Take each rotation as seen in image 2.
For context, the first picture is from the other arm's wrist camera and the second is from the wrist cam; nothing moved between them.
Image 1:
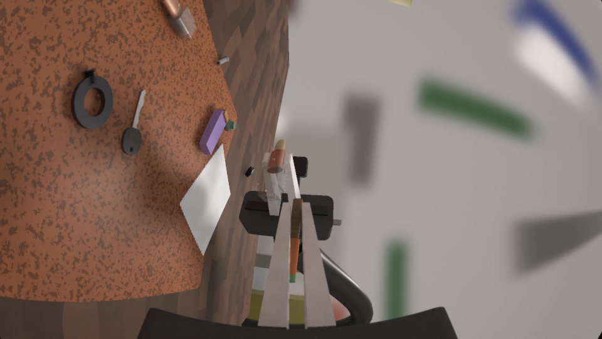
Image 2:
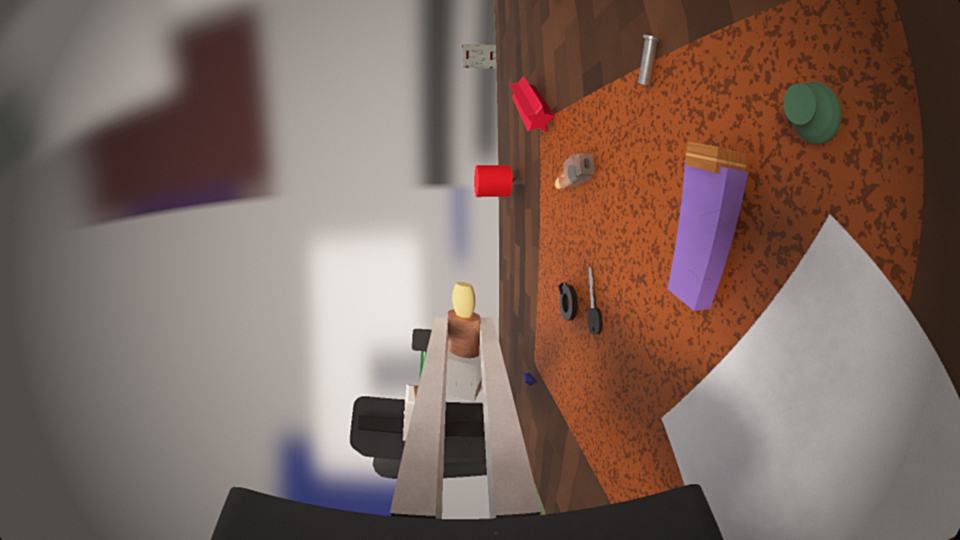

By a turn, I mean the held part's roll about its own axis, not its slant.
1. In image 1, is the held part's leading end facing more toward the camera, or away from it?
Toward
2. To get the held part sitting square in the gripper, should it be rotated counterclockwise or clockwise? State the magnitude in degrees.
20.4° counterclockwise
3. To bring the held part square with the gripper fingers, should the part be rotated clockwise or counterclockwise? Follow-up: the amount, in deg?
20.4° counterclockwise
